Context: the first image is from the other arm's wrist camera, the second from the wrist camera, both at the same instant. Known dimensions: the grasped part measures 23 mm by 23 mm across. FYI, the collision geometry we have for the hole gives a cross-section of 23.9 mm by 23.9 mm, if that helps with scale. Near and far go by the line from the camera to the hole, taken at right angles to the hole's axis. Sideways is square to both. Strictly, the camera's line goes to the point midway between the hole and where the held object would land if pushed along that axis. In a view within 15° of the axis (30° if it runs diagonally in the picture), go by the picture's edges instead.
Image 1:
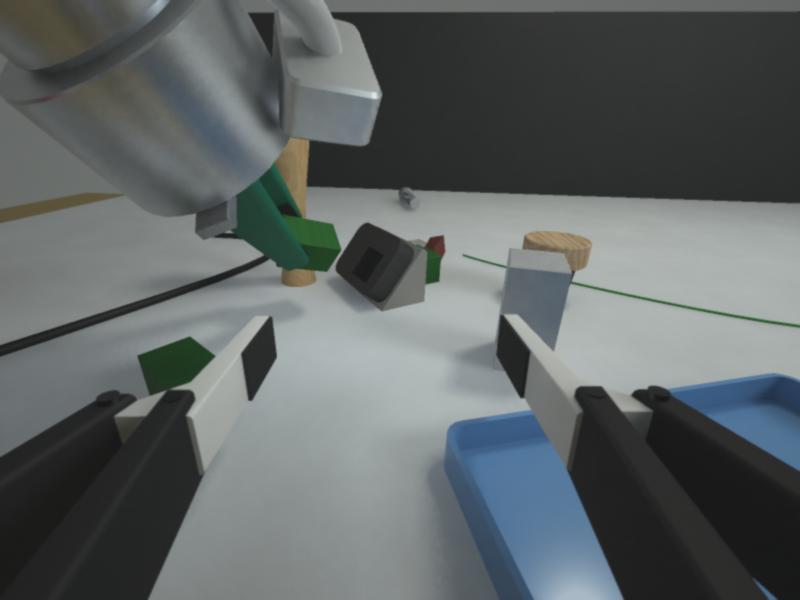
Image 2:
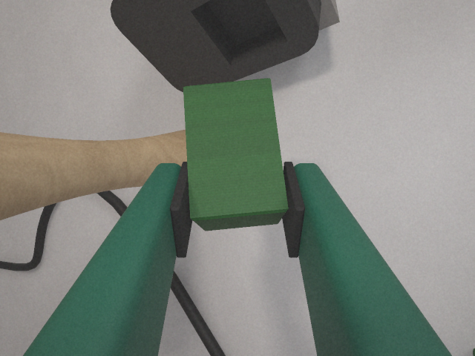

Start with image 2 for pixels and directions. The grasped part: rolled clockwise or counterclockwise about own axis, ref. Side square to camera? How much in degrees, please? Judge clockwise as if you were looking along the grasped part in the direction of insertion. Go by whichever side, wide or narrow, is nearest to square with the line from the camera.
Counterclockwise, 1°

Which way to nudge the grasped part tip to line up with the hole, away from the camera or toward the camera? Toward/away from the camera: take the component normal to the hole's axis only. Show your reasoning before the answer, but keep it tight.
Image 2: tip at (229, 102), hole at (239, 26)
Image 1: tip at (330, 248), hole at (367, 264)
Let g be the gap along the axis, d the offset away from image 2's camera, and s the offset to the right in image 2
s ≈ 3.1 mm
In image 2 it looks 20.3 mm out along the axis: 0.58 g + 0.81 d - 0.02 s = 20.3
In image 1 it looks 26.4 mm out along the axis: 0.85 g + 0.39 d - 0.36 s = 26.4
Solving: g = 31.0 mm, d = 2.9 mm
=> Toward

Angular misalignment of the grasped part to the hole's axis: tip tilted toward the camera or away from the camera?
Toward

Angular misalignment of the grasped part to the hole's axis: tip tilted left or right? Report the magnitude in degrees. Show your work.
Tip at (229, 102)
30 mm back along its center line: (238, 201)
If it were straight, that would be at (205, 189)
The difference has a component of 36.6 px right
At about 3.83 px/mm, that's 36.6 / 3.83 = 9.6 mm
Its back end leans asin(9.6 / 30) = 19° that way, so its tip points left
=> Left, 19°

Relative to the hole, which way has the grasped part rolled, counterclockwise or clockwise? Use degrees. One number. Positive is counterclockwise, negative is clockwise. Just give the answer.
-32

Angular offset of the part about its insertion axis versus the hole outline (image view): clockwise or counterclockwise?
clockwise

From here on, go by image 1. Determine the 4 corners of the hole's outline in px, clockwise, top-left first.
(368, 246), (383, 255), (365, 283), (351, 272)

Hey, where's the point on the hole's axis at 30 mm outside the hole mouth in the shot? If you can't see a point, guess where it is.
(335, 243)

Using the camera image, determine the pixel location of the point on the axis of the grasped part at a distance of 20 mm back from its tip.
(302, 244)

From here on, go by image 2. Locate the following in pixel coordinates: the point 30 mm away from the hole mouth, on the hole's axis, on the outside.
(221, 90)

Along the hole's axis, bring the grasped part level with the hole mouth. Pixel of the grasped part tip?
(246, 36)

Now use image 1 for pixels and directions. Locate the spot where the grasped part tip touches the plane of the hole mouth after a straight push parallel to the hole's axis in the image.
(363, 269)
